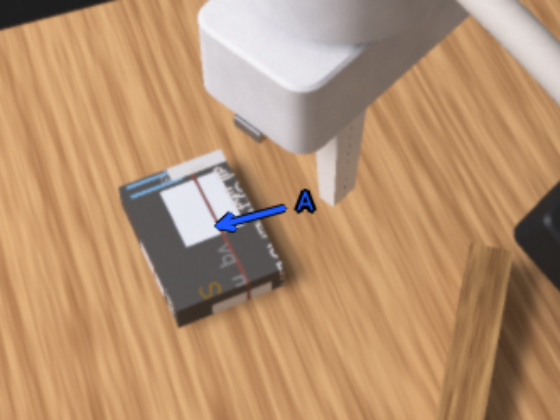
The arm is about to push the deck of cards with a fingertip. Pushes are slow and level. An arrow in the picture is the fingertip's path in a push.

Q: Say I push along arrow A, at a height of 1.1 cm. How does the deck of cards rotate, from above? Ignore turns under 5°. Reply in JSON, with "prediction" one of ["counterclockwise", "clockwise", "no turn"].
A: {"prediction": "no turn"}
